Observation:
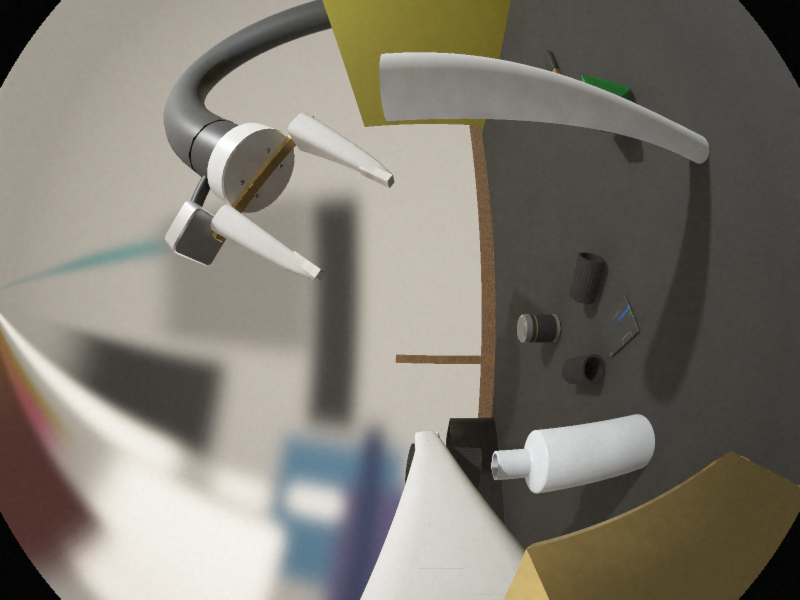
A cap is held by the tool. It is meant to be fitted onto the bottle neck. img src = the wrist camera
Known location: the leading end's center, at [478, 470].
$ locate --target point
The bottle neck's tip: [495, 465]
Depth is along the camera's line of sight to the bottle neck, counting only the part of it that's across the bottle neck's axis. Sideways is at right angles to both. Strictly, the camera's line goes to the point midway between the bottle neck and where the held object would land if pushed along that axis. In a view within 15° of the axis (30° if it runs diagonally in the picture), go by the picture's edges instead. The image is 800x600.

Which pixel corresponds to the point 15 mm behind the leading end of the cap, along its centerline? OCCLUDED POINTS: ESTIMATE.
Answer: [443, 468]

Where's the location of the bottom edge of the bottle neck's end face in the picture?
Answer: [494, 480]

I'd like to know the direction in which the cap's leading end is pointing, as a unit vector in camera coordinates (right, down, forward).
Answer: [0.98, 0.03, -0.21]

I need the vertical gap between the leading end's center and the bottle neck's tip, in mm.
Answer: 9.7

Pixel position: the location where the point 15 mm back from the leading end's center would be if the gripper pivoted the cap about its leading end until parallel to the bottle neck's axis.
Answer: [443, 470]

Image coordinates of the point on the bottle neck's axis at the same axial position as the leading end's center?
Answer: [474, 466]

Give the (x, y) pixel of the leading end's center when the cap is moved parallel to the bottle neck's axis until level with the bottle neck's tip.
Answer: [500, 468]

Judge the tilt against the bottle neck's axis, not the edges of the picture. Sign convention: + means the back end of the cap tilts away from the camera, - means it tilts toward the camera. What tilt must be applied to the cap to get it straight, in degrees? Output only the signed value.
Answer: -5

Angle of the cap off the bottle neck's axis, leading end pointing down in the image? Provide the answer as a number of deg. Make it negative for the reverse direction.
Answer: 5

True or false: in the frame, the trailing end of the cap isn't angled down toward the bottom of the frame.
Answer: True

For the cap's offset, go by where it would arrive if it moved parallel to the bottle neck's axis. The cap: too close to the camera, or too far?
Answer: Too close
